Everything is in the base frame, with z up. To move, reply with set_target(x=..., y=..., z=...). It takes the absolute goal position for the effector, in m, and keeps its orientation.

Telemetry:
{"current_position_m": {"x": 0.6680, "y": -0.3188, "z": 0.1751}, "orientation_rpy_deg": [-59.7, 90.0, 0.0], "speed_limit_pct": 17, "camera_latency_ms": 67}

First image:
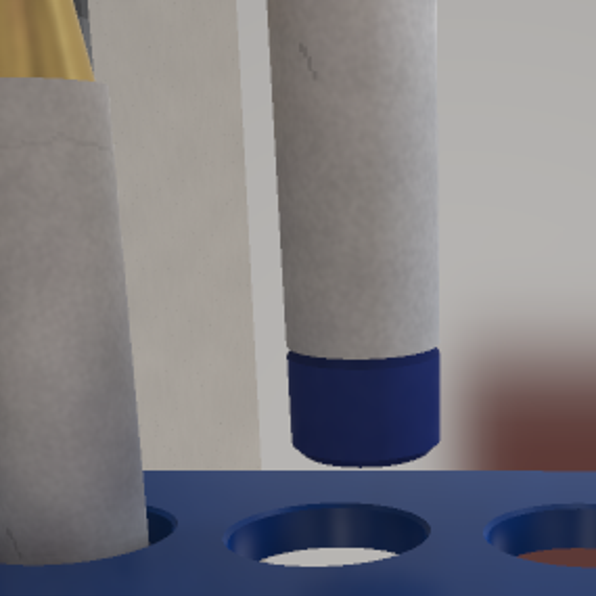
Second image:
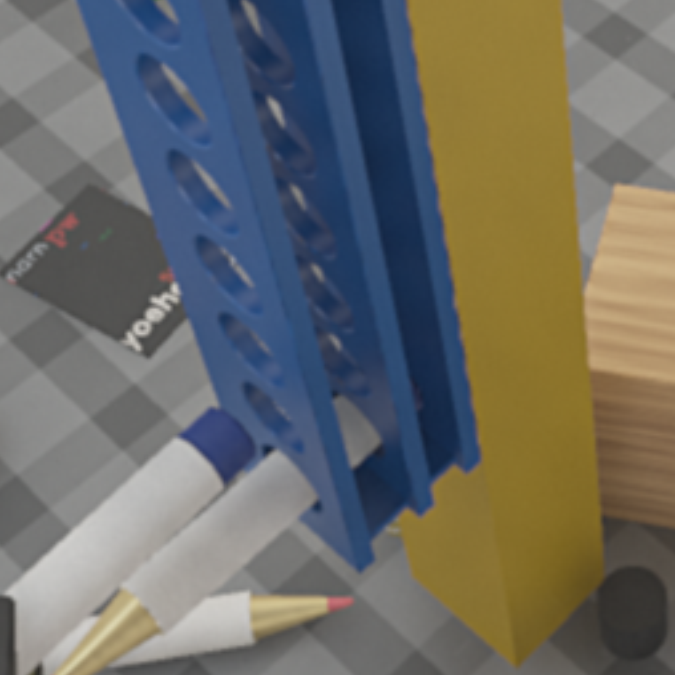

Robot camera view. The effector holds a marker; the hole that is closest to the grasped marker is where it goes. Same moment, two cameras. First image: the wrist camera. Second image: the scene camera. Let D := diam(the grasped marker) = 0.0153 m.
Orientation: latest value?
[-59.7, 90.0, 0.0]
